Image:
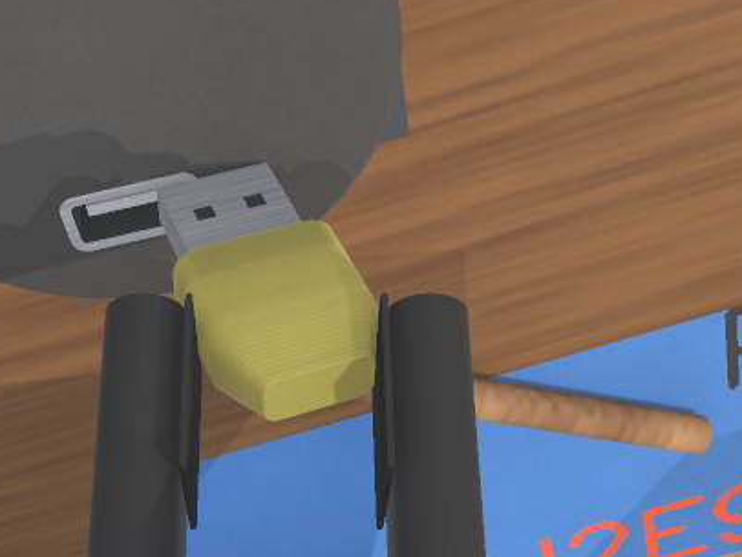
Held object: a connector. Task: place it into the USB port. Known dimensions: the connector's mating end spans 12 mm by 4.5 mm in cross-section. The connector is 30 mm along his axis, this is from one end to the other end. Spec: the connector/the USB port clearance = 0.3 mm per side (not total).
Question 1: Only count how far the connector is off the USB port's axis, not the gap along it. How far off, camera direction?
2.7 mm too close to the camera.

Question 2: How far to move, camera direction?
2.7 mm away from the camera.

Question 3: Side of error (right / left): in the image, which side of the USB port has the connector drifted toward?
Right

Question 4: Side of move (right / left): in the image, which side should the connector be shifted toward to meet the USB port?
Left

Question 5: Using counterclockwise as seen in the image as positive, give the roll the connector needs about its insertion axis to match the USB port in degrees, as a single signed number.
9

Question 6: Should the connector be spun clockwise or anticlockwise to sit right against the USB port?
anticlockwise

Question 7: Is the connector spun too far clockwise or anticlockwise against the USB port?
clockwise

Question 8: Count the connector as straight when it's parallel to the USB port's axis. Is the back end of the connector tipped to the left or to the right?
right

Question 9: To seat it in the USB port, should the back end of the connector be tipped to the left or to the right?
left

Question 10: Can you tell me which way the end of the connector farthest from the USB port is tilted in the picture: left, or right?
Right
